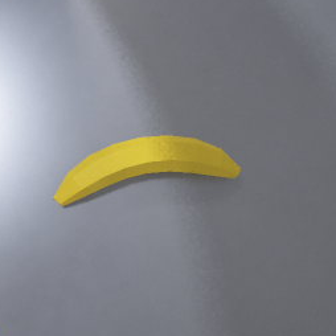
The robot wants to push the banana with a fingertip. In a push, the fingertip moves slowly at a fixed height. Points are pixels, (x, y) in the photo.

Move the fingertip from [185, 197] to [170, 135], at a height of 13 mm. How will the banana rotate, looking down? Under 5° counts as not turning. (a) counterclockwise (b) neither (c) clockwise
a
